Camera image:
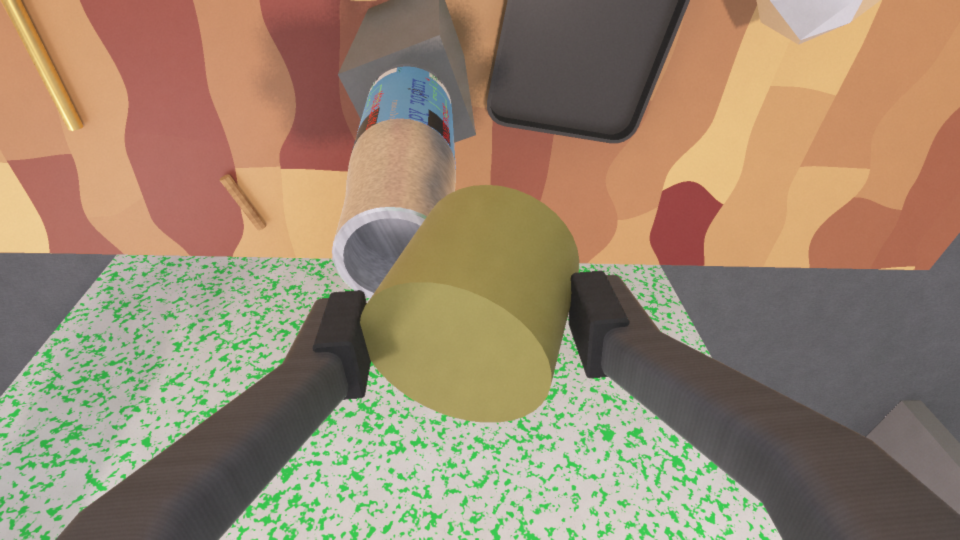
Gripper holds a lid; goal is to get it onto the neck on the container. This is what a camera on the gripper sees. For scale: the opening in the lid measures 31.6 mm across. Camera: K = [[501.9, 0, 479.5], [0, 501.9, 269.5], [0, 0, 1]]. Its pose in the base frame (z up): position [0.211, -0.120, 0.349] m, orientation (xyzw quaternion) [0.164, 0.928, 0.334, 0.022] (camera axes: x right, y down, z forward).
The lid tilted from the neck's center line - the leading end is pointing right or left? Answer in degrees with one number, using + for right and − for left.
21
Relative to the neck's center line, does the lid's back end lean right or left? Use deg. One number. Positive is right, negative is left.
-21
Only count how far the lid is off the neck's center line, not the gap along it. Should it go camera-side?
No.
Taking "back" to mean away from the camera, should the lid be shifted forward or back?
back
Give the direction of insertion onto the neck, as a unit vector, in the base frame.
[0.00, 0.00, -1.00]
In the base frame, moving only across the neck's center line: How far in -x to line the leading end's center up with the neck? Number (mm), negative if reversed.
-27.0
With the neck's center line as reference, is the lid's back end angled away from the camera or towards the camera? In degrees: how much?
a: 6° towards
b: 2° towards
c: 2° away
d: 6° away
c
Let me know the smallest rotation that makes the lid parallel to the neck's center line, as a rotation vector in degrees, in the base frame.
[-6, -20, 0]
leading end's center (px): [498, 255]
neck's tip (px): [394, 260]
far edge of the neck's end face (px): [398, 302]
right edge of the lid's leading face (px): [578, 272]
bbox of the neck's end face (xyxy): [334, 210, 452, 302]
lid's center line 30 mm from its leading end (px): [454, 353]
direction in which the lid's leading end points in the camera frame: [0.29, -0.62, 0.73]
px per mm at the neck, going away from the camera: 3.1
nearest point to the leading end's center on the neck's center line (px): [390, 293]
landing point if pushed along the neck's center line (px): [493, 224]
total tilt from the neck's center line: 21°
